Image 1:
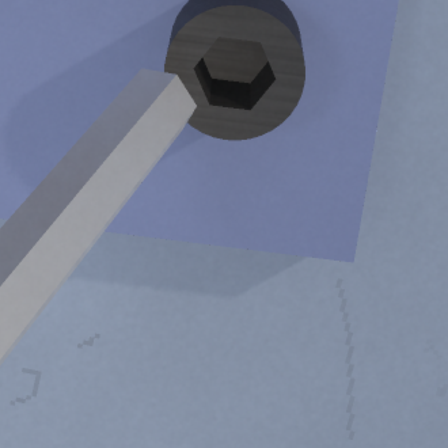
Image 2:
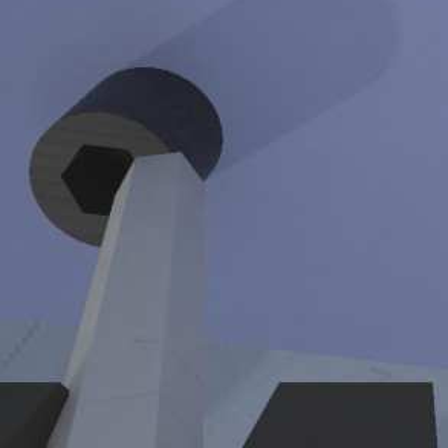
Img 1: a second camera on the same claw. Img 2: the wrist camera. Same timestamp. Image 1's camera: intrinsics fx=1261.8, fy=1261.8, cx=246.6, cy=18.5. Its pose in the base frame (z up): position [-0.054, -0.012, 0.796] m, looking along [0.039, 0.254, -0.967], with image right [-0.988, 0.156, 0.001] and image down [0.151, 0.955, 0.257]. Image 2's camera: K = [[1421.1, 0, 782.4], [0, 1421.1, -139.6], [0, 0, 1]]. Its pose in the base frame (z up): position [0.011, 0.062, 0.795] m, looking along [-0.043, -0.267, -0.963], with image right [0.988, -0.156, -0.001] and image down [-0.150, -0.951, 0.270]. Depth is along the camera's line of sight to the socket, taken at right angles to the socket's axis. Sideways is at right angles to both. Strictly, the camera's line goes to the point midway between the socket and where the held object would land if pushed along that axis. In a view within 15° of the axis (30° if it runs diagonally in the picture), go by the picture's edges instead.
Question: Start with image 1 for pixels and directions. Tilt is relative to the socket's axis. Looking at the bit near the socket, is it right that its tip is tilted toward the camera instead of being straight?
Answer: Yes

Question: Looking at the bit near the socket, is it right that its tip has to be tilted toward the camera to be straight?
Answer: No

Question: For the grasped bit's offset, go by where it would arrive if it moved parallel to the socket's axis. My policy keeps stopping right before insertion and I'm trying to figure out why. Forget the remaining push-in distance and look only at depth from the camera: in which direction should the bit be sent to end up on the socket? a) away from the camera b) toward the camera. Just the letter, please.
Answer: b

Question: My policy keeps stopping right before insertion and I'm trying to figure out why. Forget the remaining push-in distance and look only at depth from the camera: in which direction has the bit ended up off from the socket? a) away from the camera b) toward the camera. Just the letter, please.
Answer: a

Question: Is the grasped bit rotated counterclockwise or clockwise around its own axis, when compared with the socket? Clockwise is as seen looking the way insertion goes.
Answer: Counterclockwise

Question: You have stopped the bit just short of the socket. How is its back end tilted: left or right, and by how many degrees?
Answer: Left, 20°
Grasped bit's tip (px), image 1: (163,97)
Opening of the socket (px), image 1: (234,73)
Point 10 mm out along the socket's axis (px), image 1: (233,114)
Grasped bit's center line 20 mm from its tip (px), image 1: (35,253)
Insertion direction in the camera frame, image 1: [0.00, -0.26, 0.97]
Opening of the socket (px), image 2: (105,181)
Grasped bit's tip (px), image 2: (160,189)
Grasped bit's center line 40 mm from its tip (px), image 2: (135,370)
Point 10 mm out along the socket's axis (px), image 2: (39,251)
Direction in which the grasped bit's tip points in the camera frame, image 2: [-0.38, 0.00, 0.93]
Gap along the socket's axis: 3.0 mm
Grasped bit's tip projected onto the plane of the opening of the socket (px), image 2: (177,169)
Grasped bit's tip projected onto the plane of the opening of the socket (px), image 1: (166,85)
